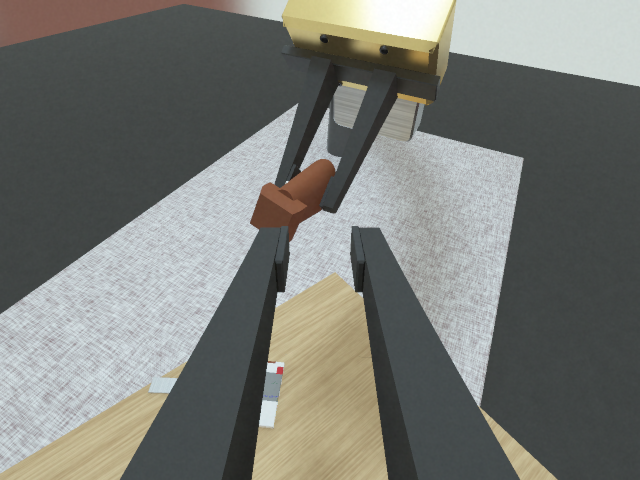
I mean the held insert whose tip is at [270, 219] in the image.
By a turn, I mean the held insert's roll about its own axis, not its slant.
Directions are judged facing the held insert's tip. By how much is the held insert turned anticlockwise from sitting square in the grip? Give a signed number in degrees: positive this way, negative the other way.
-14.9
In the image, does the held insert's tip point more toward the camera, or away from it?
Toward
